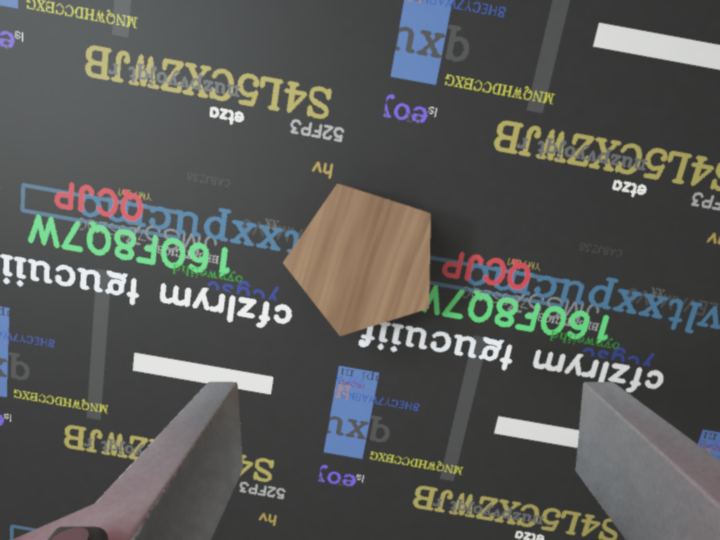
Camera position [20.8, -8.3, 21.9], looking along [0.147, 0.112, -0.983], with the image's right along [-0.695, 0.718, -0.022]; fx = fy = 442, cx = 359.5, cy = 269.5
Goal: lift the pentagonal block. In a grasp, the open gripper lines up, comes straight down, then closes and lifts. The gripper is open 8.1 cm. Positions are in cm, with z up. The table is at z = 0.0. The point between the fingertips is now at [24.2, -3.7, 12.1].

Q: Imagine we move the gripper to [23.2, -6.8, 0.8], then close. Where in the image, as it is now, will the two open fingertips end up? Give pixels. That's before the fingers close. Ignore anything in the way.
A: [272, 246] and [441, 245]

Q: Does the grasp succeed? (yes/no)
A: yes

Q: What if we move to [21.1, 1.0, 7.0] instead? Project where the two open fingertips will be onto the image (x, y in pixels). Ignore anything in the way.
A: [436, 378] and [666, 378]

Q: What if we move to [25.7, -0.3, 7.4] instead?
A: [321, 447] and [549, 448]

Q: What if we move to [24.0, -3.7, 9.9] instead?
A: [266, 381] and [546, 381]

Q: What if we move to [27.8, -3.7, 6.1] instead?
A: [224, 404] and [433, 404]
